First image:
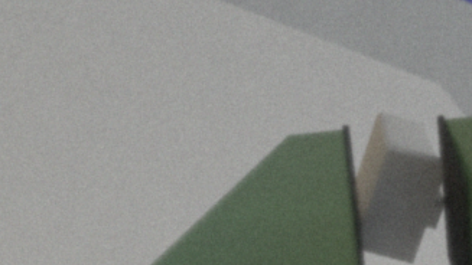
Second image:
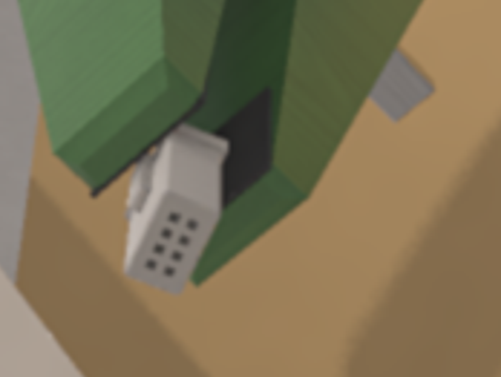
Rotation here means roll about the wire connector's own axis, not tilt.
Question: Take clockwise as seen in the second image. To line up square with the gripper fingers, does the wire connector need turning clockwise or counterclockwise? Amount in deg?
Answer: clockwise, 22.7°

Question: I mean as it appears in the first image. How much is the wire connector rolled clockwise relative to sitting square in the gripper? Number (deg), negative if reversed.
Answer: 22.7

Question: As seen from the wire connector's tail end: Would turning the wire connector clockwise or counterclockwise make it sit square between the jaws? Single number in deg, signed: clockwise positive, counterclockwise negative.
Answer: -22.7
